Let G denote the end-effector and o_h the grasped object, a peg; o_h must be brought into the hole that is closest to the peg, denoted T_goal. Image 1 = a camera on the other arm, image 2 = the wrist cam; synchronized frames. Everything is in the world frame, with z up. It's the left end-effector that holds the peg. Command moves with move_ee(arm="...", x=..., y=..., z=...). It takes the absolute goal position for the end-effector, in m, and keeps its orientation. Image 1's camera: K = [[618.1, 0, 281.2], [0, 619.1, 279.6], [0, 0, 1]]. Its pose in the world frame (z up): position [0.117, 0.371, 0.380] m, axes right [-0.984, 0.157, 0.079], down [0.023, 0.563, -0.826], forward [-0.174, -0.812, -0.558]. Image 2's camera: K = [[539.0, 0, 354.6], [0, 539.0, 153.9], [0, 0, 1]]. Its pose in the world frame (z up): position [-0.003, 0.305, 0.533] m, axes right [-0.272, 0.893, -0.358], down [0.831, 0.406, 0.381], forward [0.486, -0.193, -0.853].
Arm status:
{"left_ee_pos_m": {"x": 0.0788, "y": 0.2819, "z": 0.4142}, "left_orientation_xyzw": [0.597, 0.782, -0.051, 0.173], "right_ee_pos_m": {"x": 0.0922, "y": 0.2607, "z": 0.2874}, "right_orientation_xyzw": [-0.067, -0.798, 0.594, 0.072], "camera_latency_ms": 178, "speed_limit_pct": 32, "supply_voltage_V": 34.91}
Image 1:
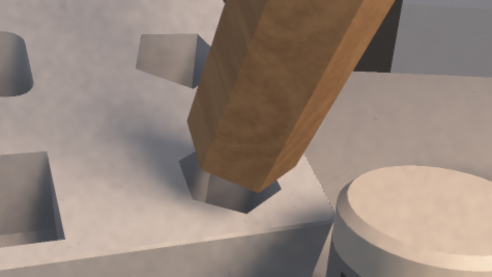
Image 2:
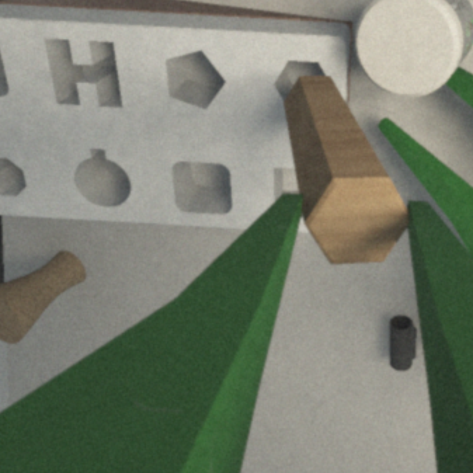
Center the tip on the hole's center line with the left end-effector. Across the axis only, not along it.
move_ee(arm="left", x=0.0786, y=0.2751, z=0.4165)
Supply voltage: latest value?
34.91 V
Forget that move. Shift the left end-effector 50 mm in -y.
move_ee(arm="left", x=0.0788, y=0.2319, z=0.4142)
